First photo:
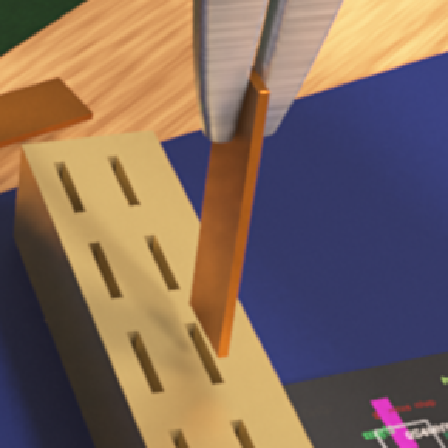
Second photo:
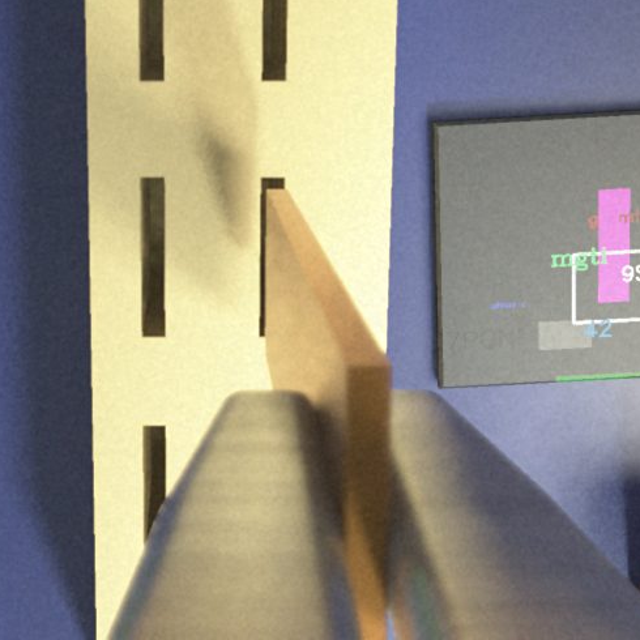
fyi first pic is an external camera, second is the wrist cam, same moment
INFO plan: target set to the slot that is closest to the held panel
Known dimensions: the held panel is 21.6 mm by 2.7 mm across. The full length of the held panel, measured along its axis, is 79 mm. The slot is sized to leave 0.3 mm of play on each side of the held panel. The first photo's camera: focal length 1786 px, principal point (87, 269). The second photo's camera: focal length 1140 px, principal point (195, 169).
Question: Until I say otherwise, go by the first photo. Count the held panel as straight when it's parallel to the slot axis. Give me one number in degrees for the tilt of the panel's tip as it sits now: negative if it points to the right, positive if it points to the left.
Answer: -2°
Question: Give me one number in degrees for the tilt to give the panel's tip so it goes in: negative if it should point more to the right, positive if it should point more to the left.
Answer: +2°
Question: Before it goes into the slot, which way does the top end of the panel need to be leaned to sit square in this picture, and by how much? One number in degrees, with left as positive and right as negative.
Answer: -2°
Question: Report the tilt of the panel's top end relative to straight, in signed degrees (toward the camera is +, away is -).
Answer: -4°
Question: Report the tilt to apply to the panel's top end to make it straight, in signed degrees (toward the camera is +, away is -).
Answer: +4°
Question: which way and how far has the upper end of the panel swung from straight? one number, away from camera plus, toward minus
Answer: +4°
